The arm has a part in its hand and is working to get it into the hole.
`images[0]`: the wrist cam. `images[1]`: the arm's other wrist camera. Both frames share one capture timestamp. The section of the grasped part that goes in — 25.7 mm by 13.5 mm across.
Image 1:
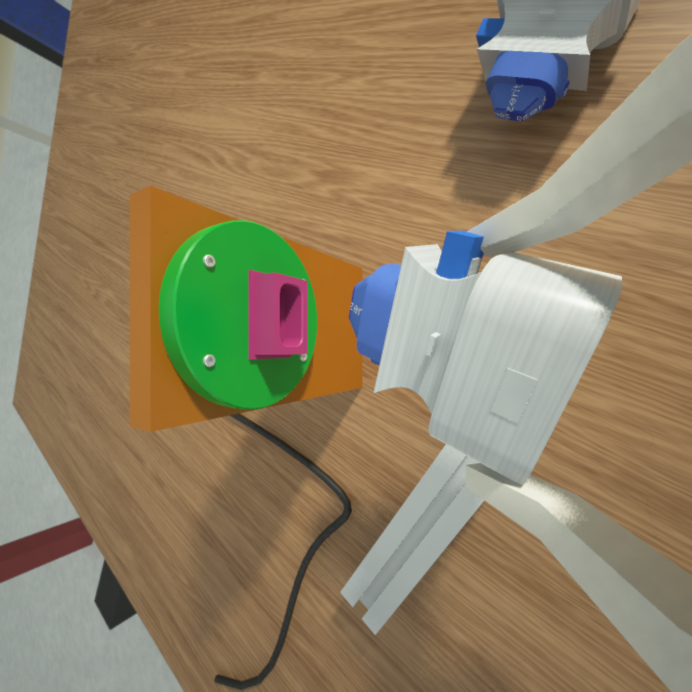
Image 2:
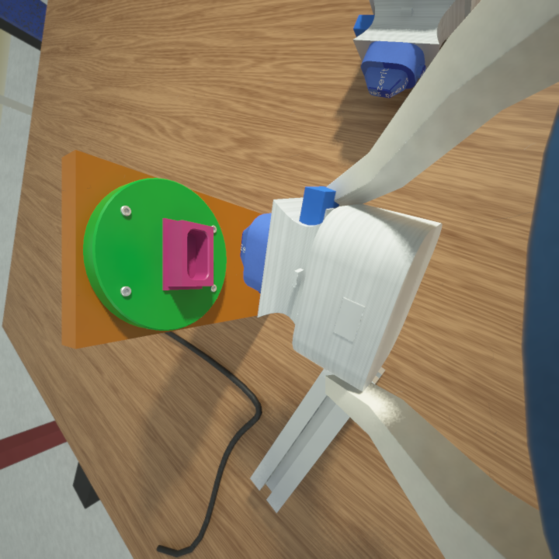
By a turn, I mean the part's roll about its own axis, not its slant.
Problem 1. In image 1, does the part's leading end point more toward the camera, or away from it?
away
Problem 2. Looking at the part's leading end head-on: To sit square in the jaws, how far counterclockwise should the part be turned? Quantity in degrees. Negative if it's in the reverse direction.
16
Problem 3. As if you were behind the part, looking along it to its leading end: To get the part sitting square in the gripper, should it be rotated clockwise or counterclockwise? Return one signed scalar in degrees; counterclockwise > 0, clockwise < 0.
-16
